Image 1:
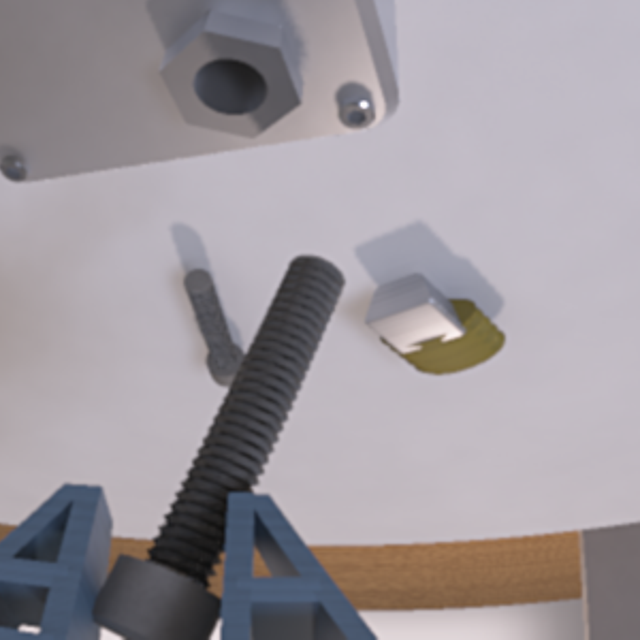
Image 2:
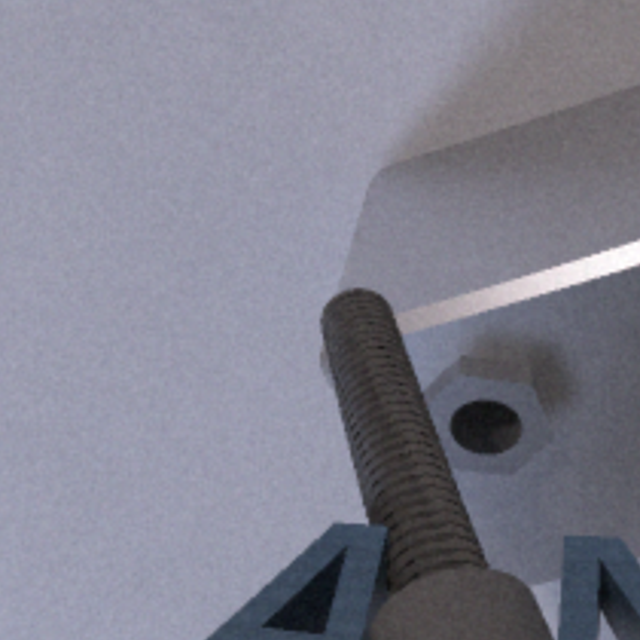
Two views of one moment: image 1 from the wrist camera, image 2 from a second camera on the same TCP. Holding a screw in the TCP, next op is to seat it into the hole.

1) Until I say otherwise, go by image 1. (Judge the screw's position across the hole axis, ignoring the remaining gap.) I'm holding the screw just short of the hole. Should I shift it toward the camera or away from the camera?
I should shift it toward the camera.
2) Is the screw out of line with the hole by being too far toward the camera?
No
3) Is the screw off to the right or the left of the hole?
It's off to the right.
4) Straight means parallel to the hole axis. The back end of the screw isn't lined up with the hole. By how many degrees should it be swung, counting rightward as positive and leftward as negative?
+16°
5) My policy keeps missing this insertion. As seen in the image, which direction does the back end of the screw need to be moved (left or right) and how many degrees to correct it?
Right, 16 degrees
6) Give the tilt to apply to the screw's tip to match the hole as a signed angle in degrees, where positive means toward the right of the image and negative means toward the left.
-16°
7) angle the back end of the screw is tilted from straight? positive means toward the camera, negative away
-2°
